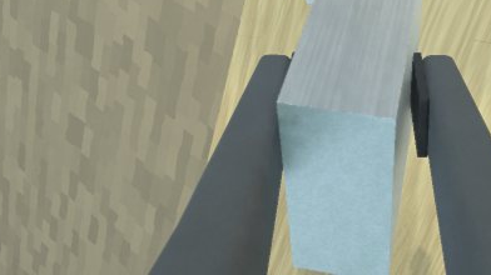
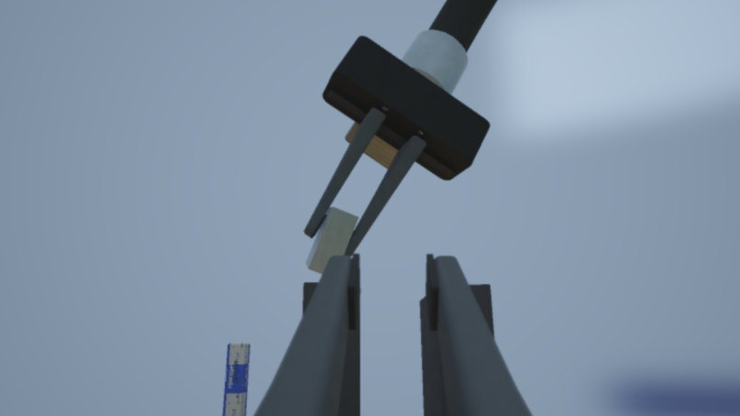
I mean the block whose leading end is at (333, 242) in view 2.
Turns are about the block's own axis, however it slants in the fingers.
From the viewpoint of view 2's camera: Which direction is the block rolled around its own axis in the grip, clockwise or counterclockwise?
Counterclockwise
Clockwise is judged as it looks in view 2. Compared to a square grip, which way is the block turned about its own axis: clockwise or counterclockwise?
Counterclockwise
